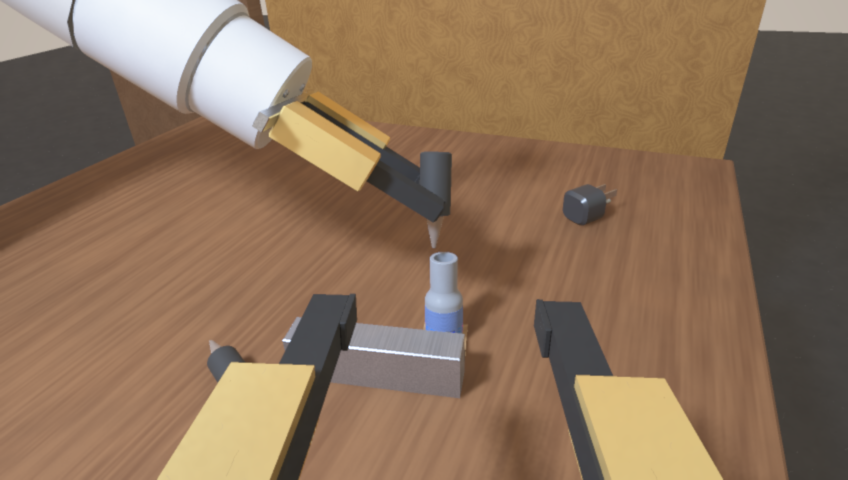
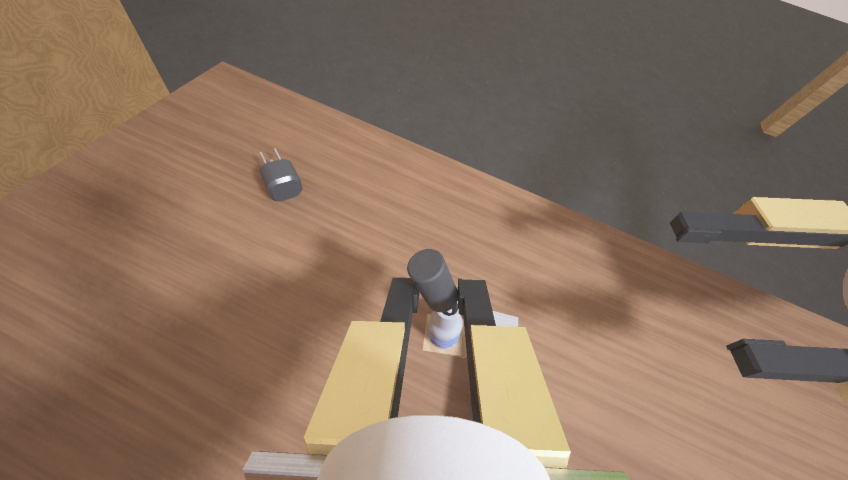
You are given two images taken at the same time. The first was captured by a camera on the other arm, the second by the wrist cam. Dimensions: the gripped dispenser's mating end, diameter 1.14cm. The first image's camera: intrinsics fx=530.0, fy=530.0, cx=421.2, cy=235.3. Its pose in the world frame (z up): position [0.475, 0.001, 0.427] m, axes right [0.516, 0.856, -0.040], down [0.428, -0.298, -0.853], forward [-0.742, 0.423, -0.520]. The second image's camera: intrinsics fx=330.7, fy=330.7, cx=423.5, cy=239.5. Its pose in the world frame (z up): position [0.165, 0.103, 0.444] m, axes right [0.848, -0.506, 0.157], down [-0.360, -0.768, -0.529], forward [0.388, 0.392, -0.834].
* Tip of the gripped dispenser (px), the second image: (449, 311)
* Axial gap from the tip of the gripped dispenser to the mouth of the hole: 7 mm
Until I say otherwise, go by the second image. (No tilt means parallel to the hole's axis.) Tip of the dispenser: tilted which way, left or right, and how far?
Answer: 16° to the right
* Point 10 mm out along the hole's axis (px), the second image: (450, 300)
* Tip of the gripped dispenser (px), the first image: (434, 247)
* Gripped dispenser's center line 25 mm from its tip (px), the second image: (440, 293)
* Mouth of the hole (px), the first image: (443, 257)
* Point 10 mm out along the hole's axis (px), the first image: (443, 242)
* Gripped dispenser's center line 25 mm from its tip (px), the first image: (435, 206)
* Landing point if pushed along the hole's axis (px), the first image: (434, 257)
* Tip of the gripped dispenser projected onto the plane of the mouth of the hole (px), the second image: (449, 315)
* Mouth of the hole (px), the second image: (448, 306)
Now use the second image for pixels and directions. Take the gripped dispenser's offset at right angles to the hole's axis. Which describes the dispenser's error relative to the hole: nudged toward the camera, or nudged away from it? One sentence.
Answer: It's nudged toward the camera.
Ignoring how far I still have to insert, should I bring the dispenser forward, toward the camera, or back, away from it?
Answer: I should bring it back.
